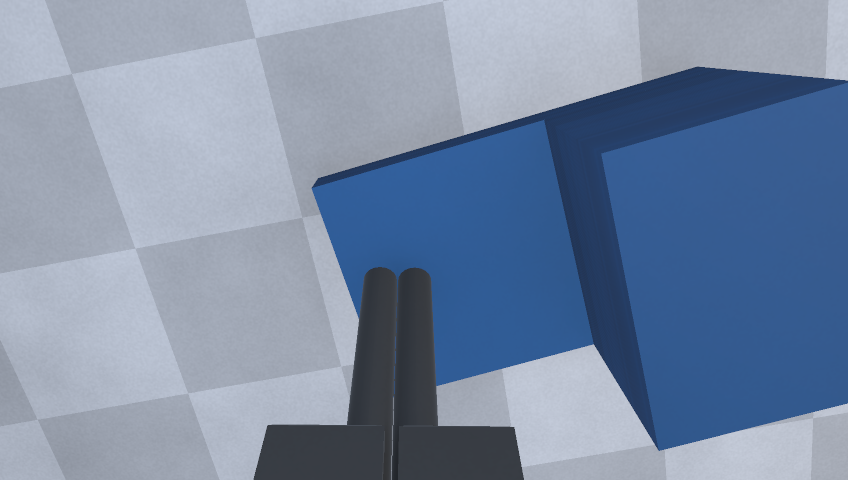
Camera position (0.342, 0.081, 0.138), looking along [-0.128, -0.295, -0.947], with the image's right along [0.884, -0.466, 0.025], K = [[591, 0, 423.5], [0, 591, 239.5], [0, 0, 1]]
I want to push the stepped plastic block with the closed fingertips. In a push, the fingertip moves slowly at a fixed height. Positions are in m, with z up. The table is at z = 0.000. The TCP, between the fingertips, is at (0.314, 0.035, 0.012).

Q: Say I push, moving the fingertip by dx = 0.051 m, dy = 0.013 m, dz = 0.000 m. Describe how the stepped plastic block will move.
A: It slides, and turns clockwise by about 10° (seen from above).
